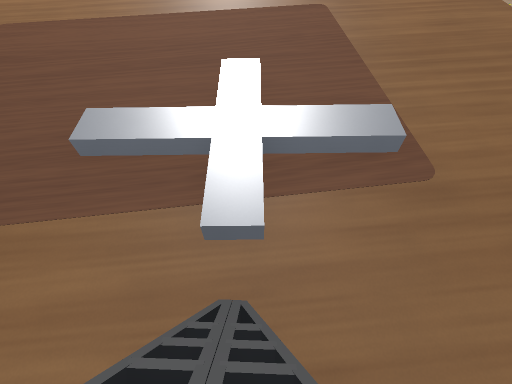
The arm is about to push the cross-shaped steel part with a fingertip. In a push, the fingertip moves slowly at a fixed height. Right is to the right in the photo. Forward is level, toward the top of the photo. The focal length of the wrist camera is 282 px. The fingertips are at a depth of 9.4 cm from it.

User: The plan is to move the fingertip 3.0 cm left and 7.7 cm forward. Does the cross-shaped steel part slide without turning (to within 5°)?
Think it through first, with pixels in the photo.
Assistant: The push goes from [232, 310] to [179, 148].
In the photo, it goes mostly up.
The center of mass is at [238, 129].
The push's line passes left of the center of mass.
Pushing up, left of the center of mass, turns it clockwise.
Answer: No.

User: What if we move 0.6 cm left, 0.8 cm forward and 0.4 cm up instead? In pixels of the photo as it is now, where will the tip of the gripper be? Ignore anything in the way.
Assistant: [214, 282]
